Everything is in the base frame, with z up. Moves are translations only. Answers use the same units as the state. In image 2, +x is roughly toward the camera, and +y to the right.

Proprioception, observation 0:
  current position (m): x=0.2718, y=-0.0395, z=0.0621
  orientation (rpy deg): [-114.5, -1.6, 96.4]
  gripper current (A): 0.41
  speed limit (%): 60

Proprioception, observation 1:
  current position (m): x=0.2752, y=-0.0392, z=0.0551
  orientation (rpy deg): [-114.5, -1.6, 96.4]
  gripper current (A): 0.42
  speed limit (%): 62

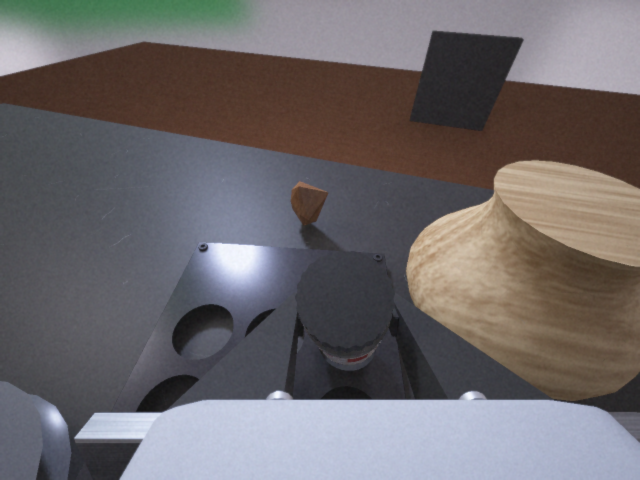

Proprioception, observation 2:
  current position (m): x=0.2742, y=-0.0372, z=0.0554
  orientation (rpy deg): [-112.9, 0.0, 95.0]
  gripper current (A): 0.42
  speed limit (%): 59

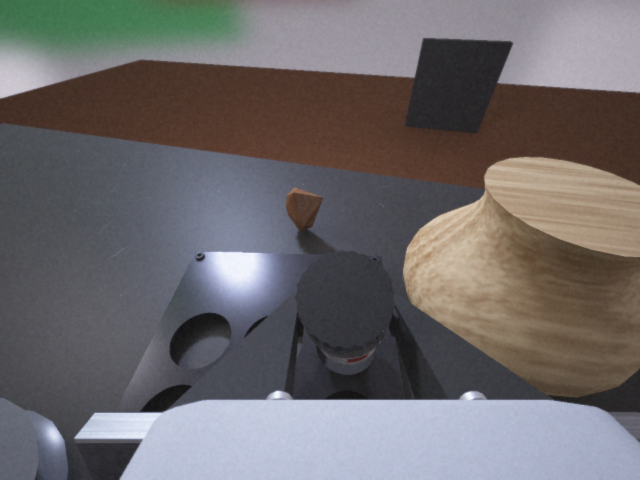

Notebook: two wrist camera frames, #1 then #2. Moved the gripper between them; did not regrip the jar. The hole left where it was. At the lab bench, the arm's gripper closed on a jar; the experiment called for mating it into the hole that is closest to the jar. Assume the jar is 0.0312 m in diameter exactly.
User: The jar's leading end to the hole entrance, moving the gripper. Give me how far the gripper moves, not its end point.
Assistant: x=-0.0001, y=0.0000, z=-0.0129
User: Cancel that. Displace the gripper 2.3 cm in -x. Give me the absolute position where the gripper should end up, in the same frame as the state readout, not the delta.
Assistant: x=0.2512, y=-0.0372, z=0.0554
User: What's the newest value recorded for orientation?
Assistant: [-112.9, 0.0, 95.0]
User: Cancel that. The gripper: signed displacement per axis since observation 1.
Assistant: x=-0.0010, y=0.0020, z=0.0003
